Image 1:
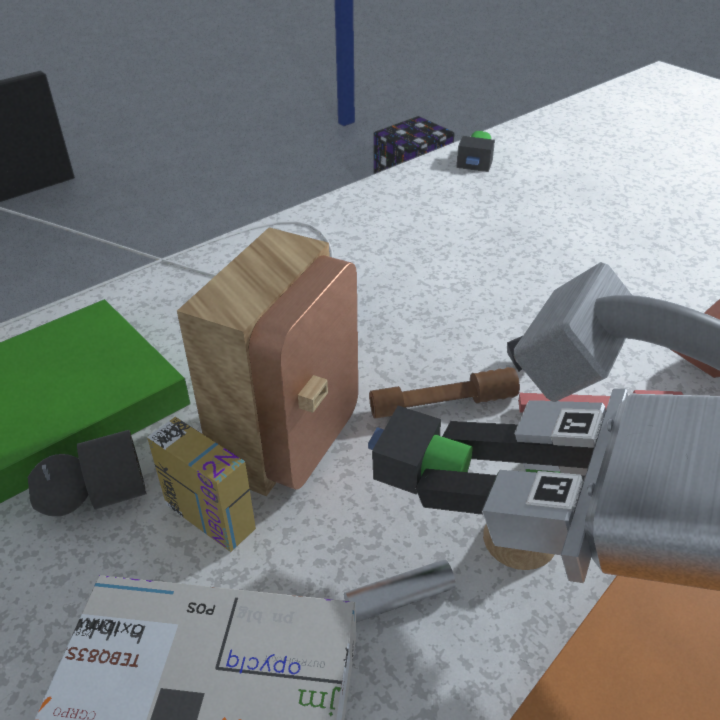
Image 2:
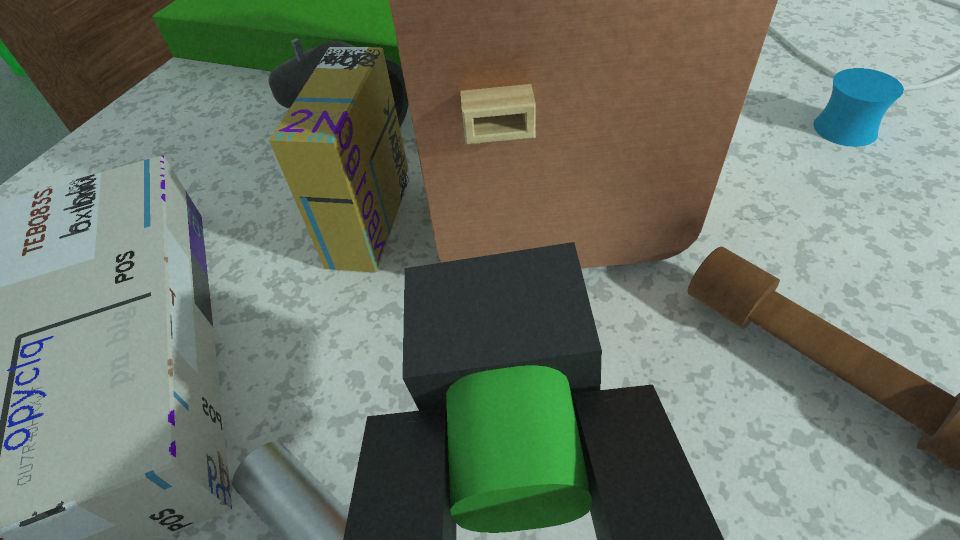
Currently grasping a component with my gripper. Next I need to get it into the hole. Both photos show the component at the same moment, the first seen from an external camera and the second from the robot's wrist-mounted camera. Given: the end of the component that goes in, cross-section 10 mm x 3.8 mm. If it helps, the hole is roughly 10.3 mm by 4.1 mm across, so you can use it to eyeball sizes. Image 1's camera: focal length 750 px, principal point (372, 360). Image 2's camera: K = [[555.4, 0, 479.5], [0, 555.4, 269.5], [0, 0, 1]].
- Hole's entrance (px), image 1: (320, 396)
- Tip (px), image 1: (372, 437)
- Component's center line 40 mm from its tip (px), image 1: (458, 466)
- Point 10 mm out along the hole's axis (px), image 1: (340, 402)
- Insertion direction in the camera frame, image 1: [-0.91, -0.28, 0.32]
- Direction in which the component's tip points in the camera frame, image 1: [-0.91, -0.27, 0.31]
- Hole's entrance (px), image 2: (499, 125)
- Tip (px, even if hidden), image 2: (493, 265)
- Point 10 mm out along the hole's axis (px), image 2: (504, 156)
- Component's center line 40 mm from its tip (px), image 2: (519, 487)
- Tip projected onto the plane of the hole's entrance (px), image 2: (482, 169)
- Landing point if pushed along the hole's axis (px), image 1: (317, 418)
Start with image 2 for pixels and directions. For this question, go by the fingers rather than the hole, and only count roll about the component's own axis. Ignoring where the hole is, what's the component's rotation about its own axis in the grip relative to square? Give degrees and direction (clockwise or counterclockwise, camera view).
3.1° counterclockwise
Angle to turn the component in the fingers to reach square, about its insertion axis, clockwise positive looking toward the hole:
+3.1°
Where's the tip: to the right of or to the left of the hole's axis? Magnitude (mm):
Left, 4.6 mm
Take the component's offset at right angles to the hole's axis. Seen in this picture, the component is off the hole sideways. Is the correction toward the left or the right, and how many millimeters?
Toward the right, 4.6 mm
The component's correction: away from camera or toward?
Toward the camera.
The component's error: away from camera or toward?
Away from the camera.
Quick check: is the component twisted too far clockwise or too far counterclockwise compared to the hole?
counterclockwise
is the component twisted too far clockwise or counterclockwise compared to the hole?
counterclockwise
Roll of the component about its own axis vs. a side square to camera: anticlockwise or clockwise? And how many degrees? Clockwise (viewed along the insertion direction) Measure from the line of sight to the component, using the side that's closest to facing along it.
Anticlockwise, 3.1 degrees
